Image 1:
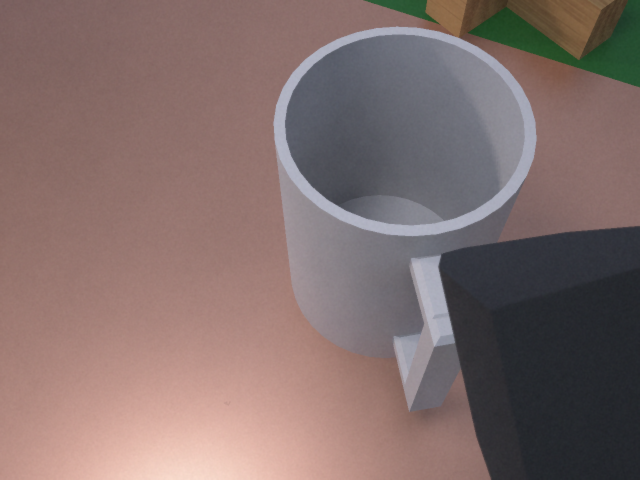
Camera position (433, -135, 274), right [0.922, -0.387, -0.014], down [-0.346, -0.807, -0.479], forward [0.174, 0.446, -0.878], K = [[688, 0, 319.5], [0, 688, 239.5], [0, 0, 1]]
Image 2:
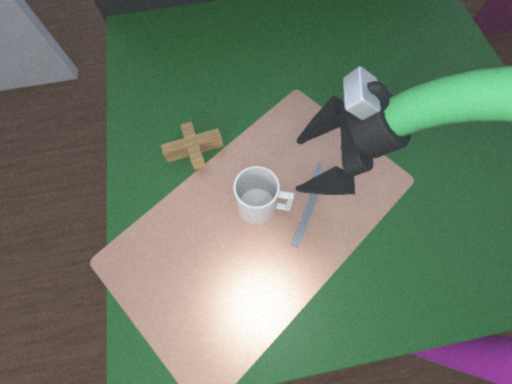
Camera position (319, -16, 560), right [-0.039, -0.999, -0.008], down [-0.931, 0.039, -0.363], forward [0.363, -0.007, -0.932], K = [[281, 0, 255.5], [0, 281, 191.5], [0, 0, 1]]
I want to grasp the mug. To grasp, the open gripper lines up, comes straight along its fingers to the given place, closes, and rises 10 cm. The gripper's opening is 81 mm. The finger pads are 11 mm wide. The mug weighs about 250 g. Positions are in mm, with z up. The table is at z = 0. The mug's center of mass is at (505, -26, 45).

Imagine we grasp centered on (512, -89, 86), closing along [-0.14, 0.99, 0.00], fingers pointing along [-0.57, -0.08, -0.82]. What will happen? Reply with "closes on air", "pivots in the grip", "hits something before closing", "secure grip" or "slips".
pivots in the grip
